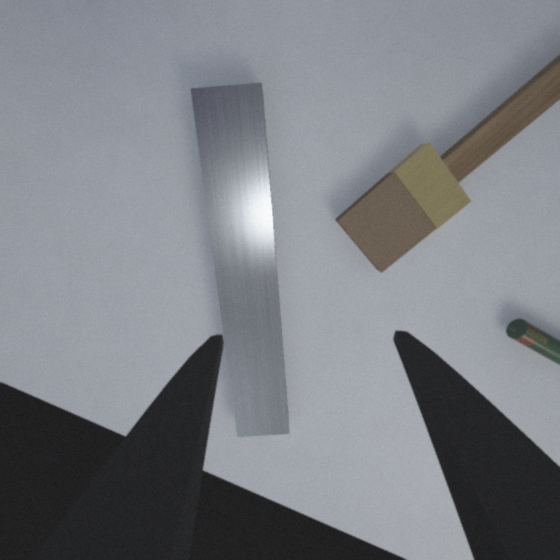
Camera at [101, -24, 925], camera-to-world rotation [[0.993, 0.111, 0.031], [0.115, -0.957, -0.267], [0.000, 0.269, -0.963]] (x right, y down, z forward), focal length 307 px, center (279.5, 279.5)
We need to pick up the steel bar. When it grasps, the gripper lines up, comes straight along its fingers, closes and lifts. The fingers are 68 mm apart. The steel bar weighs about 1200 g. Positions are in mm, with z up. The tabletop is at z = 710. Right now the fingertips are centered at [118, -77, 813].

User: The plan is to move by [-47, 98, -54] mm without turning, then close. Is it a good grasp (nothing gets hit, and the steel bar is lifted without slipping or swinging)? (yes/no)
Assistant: no

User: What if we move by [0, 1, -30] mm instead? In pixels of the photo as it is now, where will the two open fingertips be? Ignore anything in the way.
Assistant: [234, 308] and [372, 305]

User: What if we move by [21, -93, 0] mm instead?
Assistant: [254, 517] and [395, 515]

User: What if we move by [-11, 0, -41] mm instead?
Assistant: [216, 300] and [345, 298]

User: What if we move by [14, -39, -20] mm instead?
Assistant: [253, 393] and [390, 390]

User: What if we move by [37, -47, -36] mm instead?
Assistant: [296, 392] and [418, 390]

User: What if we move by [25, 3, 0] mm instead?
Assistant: [287, 339] and [458, 335]

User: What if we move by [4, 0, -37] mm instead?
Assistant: [244, 307] and [376, 304]

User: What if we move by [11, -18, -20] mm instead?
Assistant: [251, 356] and [394, 353]
